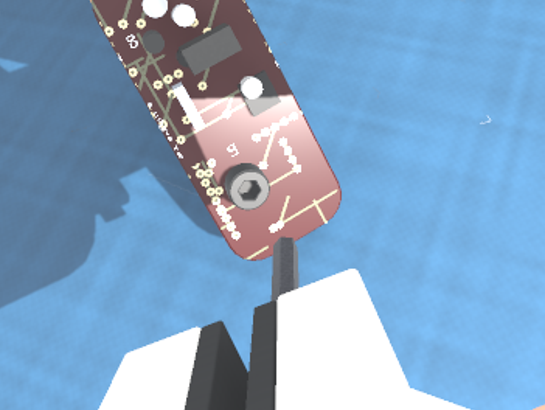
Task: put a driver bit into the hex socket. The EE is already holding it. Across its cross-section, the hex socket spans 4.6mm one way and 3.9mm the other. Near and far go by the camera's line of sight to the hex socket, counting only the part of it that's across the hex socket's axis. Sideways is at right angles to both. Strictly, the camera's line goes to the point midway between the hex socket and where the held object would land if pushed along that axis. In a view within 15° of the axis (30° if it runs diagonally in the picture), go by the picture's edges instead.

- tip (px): (285, 246)
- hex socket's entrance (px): (249, 190)
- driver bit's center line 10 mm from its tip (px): (285, 280)
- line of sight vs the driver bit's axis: 27.8°
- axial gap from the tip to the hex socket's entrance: 34.2 mm
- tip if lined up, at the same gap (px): (291, 259)
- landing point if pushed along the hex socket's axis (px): (245, 180)

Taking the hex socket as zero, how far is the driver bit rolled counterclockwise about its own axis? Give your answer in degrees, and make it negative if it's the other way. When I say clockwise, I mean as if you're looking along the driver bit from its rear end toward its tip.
-4.0

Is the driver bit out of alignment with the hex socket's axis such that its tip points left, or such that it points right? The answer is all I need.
right

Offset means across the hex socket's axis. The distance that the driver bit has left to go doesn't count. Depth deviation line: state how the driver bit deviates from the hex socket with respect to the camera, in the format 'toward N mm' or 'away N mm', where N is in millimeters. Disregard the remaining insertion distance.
toward 2.4 mm

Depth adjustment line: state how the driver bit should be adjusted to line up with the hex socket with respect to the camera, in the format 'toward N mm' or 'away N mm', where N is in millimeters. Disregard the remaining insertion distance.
away 2.4 mm
